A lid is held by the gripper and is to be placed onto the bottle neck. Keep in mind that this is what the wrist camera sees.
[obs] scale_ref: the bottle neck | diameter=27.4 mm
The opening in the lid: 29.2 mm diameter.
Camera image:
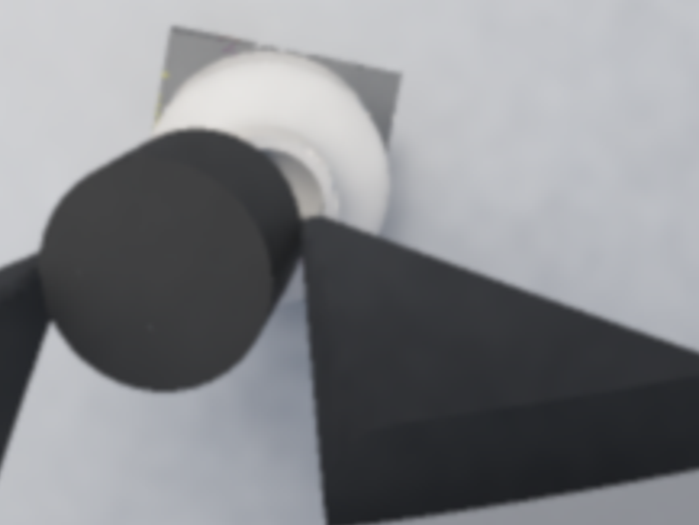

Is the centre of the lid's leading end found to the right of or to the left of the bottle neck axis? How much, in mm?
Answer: Left, 10.0 mm
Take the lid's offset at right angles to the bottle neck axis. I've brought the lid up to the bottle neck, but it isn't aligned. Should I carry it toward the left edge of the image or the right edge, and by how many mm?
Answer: The right edge, 10.0 mm
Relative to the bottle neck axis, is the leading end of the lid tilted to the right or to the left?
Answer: Right
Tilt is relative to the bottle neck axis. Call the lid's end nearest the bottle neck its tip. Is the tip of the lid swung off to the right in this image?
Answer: Yes.
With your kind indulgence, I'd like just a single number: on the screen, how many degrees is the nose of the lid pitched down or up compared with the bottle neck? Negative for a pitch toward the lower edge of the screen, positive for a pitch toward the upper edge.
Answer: -2°
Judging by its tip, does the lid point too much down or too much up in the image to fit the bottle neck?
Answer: down
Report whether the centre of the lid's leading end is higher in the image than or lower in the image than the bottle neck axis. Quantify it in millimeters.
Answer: Higher, 4.7 mm
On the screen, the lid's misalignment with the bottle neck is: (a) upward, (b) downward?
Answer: (a) upward
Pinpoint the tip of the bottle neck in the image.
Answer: (264, 207)
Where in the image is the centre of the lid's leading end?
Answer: (200, 230)
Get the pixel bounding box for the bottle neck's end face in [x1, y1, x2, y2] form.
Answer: [194, 138, 334, 274]
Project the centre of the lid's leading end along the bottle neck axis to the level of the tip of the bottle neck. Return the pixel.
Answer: (210, 183)
